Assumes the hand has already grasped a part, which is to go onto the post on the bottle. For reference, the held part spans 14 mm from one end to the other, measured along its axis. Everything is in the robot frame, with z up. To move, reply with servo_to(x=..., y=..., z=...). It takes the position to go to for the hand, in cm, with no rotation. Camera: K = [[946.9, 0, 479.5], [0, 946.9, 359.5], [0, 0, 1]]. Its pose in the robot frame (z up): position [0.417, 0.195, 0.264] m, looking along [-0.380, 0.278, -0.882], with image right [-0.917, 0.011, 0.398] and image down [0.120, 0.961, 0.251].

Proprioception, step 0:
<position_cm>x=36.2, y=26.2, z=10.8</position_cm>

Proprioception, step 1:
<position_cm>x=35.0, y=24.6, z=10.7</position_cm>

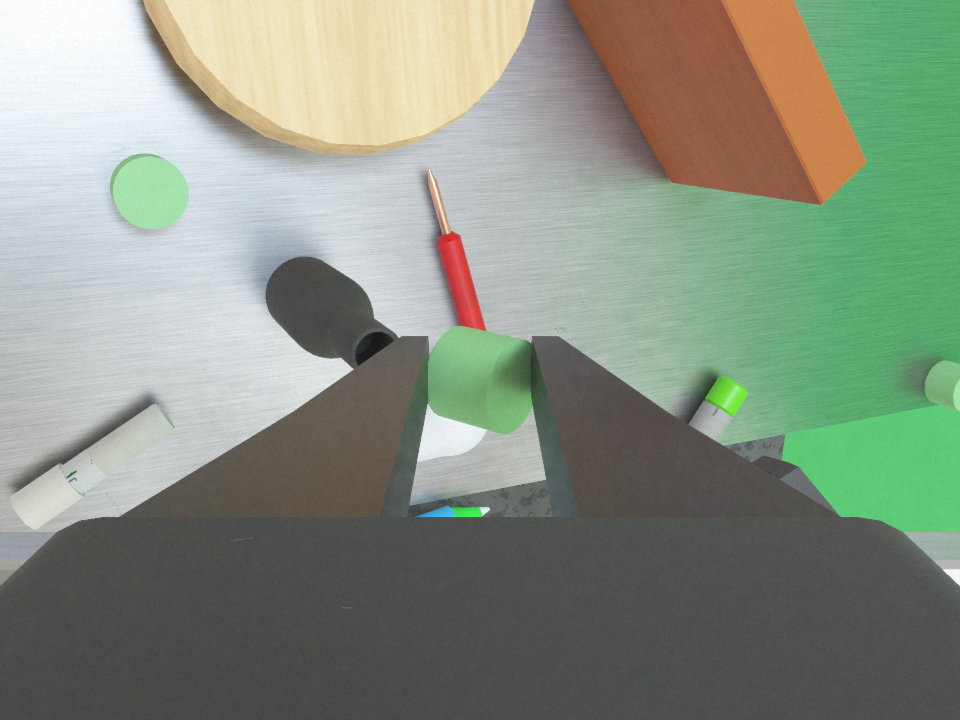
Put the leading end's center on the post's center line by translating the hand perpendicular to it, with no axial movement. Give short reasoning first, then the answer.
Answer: Now at x=35.0, y=24.6, z=10.7
Move by x=0.5, y=0.4, z=0.0
x: 35.0 + 0.5 = 35.5
y: 24.6 + 0.4 = 25.0
z: 10.7 + 0.0 = 10.7
Final answer: servo_to(x=35.5, y=25.0, z=10.7)
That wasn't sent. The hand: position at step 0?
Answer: x=36.2, y=26.2, z=10.8
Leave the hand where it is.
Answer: servo_to(x=35.0, y=24.6, z=10.7)
